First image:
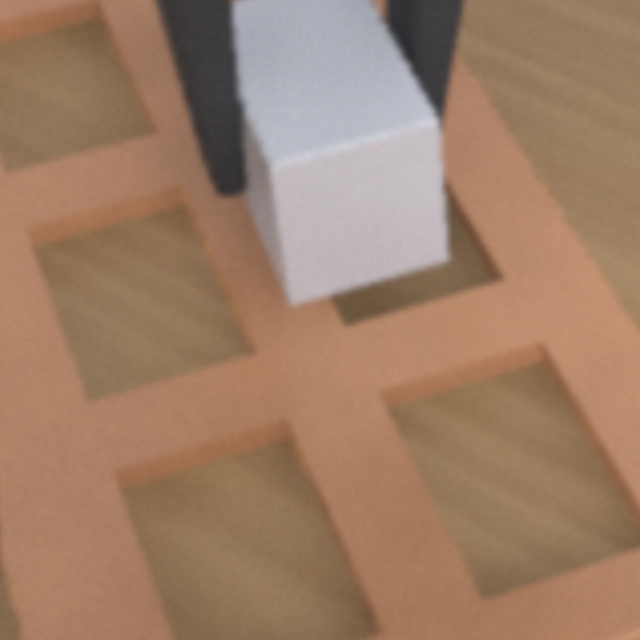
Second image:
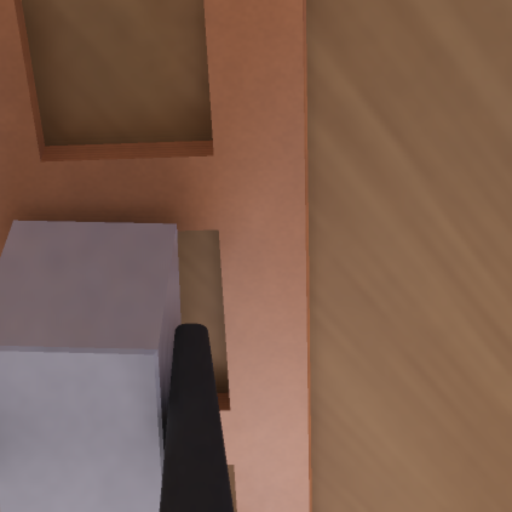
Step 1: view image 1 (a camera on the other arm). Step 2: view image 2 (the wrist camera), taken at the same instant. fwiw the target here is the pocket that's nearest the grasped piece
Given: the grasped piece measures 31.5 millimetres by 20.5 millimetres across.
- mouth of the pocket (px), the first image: (380, 219)
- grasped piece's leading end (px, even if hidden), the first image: (331, 203)
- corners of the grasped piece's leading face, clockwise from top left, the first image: (227, 149), (367, 110), (444, 261), (293, 305)
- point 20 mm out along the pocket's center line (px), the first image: (375, 100)
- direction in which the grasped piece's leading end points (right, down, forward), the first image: [0.08, 0.70, 0.71]
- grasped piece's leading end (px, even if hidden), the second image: (104, 316)
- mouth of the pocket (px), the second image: (146, 327)
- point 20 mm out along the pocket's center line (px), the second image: (134, 438)
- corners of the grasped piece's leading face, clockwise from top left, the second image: (17, 221), (173, 224), (181, 401), (42, 398)
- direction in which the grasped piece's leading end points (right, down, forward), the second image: [0.03, -0.55, 0.84]
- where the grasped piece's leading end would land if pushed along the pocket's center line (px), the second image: (105, 308)
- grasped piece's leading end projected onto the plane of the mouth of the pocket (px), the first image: (332, 212)
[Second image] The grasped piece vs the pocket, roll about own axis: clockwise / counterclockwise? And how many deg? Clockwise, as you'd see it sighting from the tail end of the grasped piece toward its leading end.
2° clockwise
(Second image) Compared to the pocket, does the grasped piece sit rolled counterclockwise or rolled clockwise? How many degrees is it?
2° clockwise
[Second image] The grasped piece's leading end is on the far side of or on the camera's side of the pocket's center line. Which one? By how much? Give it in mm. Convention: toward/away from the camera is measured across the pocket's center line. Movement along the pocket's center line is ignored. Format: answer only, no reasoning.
3 mm to the camera's side
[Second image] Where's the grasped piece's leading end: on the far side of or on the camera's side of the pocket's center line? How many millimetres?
3 mm to the camera's side
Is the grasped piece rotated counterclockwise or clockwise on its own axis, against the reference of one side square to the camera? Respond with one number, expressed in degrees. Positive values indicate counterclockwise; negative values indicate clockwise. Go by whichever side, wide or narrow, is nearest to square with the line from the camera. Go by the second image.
13
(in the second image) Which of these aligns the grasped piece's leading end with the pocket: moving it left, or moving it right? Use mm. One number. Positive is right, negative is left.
6
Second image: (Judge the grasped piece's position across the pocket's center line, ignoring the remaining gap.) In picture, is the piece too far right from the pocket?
No
